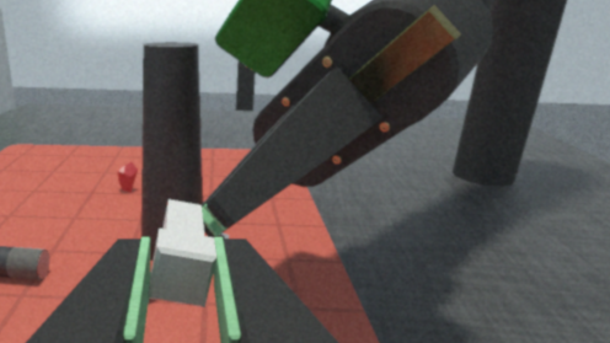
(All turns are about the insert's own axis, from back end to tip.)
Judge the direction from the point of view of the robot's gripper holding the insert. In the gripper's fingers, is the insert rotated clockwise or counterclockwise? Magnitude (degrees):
11° clockwise

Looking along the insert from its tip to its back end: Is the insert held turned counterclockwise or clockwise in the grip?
Counterclockwise

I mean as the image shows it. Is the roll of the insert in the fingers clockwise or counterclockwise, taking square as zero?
Clockwise

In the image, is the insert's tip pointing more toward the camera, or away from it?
Away

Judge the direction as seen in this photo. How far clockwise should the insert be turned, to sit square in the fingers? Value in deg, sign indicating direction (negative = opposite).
-11
